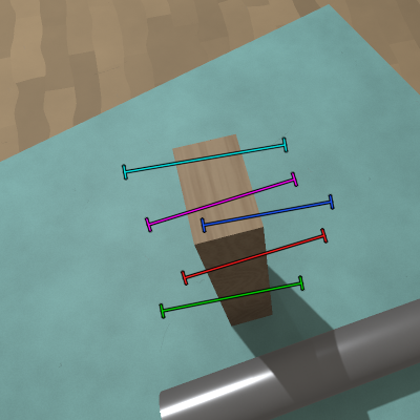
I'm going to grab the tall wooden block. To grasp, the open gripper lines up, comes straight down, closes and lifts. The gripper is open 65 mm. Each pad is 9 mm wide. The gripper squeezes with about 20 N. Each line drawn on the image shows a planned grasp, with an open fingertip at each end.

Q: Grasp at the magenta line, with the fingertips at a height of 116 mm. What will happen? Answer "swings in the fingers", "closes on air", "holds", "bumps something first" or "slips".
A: holds
